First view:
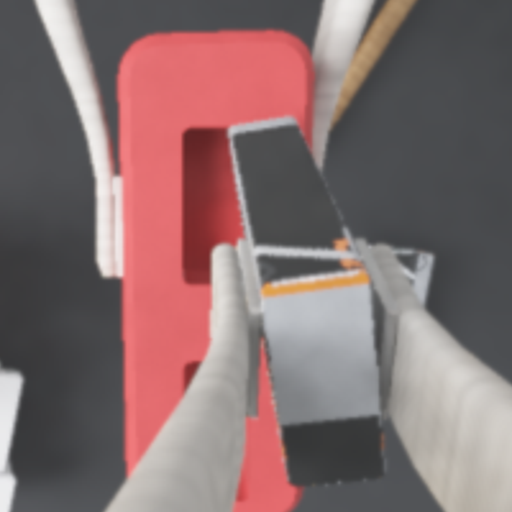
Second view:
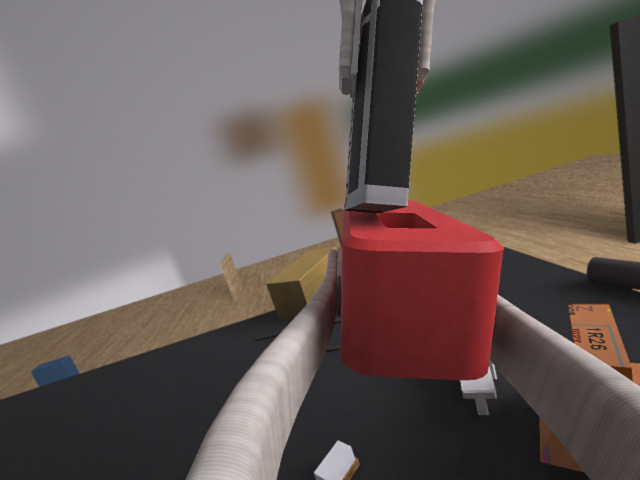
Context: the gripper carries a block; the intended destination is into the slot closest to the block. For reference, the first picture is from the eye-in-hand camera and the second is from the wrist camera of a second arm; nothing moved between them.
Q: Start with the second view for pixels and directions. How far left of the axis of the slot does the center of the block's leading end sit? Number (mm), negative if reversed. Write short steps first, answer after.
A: Tip at [371, 209], slot at [402, 219]
Gap along the axis ≈ 3.0 mm
Pushed straight in, it lands at [371, 220]
Its miss has a component of 30.8 px left
Scale that way ≈ 3.75 px/mm
Offset = 30.8 / 3.75 = 8.2 mm
Answer: +8.2

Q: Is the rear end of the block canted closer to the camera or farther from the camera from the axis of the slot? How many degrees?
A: 12 degrees farther

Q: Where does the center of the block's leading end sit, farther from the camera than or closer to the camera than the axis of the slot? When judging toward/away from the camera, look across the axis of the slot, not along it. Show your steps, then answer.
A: The second view: tip at [371, 209], slot at [402, 219]
The first view: tip at [271, 195], slot at [217, 207]
Let g be the gap along the axis, d the offset away from the second view's camera, and s the offset to the right in the second view
s ≈ -8.2 mm
In the second view it looks 2.4 mm out along the axis: 0.99 g + 0.15 d + 0.01 s = 2.4
In the first view it looks 2.6 mm out along the axis: 0.21 g + 0.79 d - 0.58 s = 2.6
Solving: g = 3.0 mm, d = -3.5 mm
Answer: closer

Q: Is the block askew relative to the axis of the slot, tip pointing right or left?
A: left

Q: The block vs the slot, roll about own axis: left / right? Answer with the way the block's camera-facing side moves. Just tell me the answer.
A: right

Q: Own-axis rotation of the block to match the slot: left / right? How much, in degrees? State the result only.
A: 9 degrees left

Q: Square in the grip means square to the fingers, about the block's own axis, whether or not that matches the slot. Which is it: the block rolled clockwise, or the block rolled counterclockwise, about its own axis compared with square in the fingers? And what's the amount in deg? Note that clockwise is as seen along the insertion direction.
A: 9 degrees counterclockwise
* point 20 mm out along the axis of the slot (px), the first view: [231, 232]
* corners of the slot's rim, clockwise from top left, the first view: [181, 127], [254, 125], [252, 284], [182, 285]
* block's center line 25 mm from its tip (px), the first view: [290, 261]
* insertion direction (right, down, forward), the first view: [0.03, -0.21, 0.98]
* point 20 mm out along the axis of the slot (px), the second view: [406, 143]
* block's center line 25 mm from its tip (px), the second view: [378, 115]
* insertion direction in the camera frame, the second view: [0.00, 0.98, 0.21]
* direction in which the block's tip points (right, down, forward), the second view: [-0.07, 1.00, 0.01]
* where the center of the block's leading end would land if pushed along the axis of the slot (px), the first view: [268, 192]
